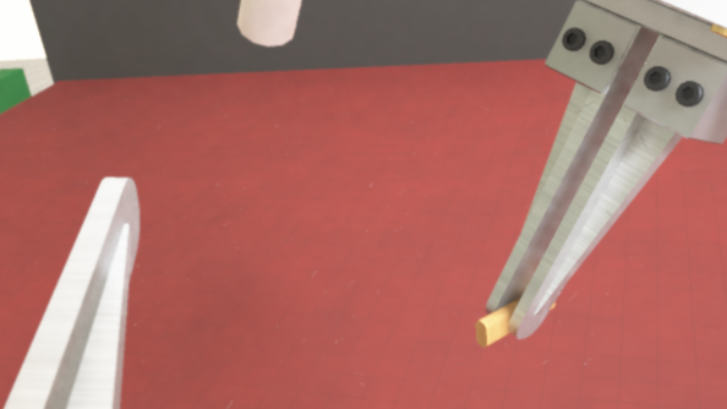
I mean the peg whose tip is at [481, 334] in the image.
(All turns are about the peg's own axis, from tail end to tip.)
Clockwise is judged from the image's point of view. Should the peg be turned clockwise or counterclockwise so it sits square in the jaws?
Clockwise
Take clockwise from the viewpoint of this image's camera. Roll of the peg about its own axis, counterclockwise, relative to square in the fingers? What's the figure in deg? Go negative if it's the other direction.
16
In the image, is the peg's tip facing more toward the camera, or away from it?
Toward
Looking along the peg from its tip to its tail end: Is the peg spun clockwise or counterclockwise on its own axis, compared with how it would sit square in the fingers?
Counterclockwise
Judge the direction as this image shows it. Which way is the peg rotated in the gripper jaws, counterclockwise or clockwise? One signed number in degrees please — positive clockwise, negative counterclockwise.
-16
